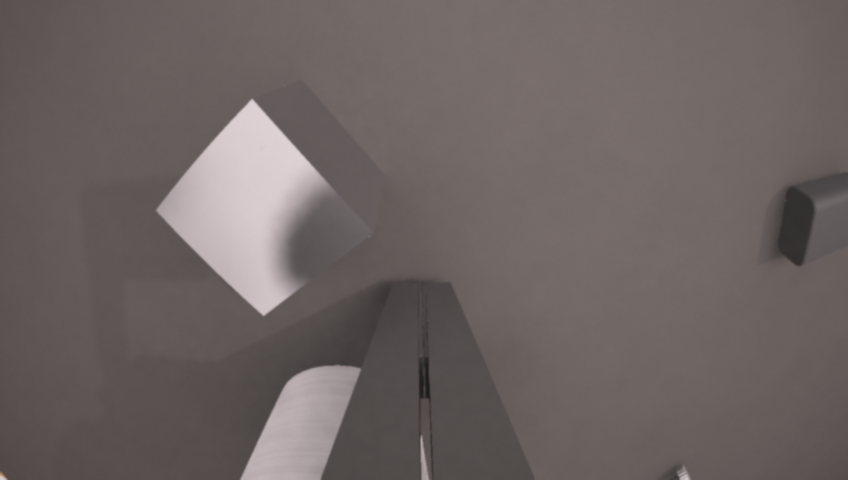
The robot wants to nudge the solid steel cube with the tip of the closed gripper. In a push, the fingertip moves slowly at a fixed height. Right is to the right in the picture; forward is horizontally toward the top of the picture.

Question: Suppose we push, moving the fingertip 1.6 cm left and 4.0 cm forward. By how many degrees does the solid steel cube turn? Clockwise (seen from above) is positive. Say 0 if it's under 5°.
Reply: -29

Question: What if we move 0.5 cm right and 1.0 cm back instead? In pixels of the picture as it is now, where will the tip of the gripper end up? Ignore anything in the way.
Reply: [436, 326]

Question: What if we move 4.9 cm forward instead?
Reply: [421, 145]

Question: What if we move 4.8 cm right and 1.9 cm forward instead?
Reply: [580, 246]
